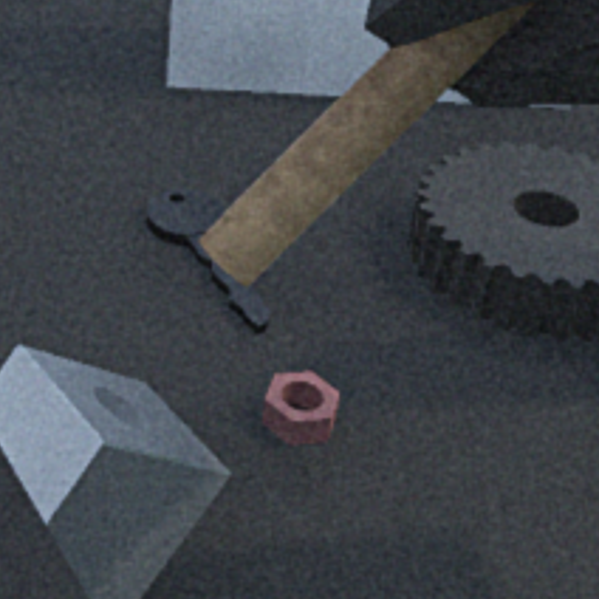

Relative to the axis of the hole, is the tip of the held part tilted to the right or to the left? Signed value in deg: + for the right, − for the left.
-9.8
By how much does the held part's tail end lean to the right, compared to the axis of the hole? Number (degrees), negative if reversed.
9.8
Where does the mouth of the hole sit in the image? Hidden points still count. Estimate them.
[121, 408]
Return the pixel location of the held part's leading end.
[223, 262]
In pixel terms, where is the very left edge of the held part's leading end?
[199, 239]
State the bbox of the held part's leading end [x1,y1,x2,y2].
[198, 239, 247, 286]
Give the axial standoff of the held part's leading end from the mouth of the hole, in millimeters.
28.5 mm
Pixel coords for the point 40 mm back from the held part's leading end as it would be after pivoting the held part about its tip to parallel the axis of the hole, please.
[377, 43]
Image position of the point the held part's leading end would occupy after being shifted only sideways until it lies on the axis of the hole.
[223, 262]
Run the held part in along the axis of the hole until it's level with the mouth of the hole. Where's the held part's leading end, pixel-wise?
[121, 408]
